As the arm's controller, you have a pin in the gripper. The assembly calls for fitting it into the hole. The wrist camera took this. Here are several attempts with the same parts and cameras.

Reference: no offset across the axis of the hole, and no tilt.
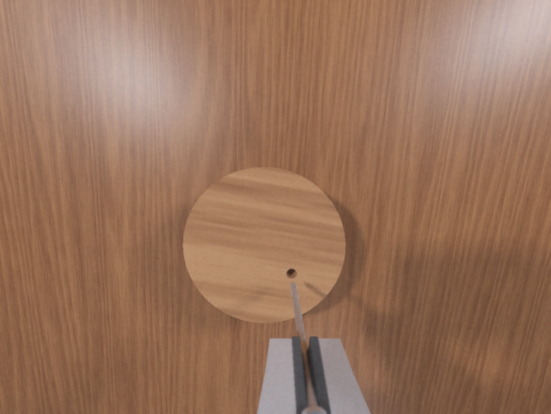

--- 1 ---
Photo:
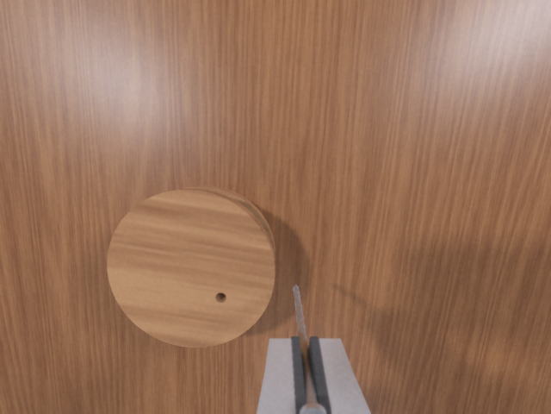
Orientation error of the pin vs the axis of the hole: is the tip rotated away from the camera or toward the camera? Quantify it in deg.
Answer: away, 2°

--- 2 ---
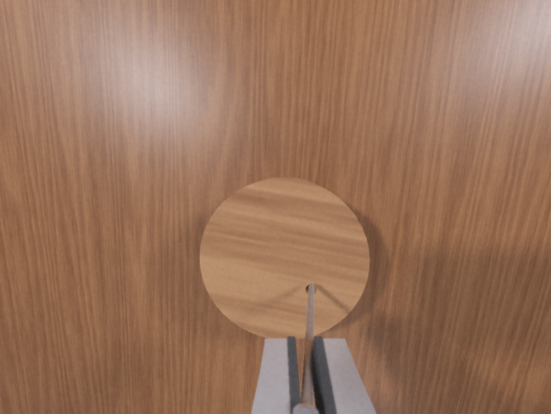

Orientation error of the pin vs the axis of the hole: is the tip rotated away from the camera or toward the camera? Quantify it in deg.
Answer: away, 2°

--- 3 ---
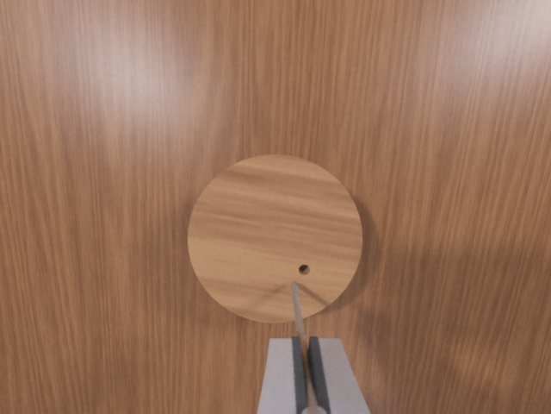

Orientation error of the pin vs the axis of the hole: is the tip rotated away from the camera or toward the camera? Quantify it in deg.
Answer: 0°

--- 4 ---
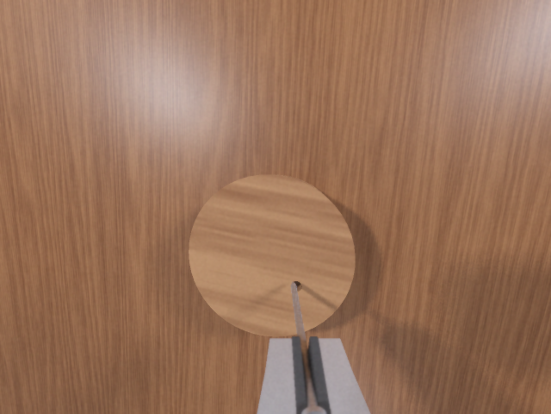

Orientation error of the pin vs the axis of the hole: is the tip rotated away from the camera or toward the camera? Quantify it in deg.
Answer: toward, 1°

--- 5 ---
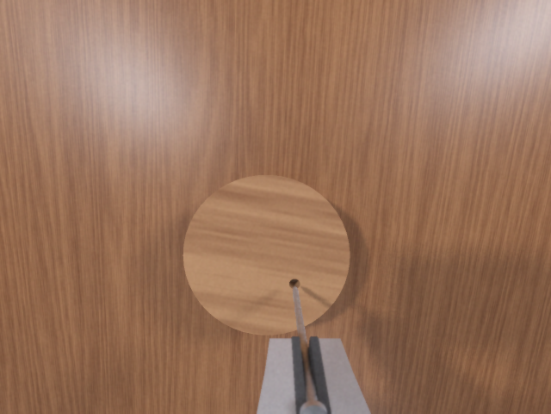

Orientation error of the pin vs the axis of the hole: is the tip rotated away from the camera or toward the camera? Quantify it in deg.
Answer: away, 2°

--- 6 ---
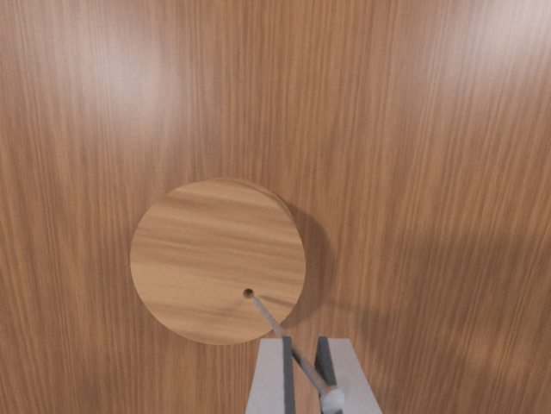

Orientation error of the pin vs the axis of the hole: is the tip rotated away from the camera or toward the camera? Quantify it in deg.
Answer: away, 14°

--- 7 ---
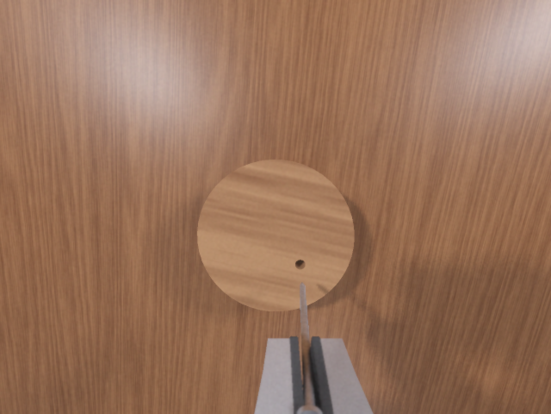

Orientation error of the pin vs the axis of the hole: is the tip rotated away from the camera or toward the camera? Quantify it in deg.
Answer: away, 1°
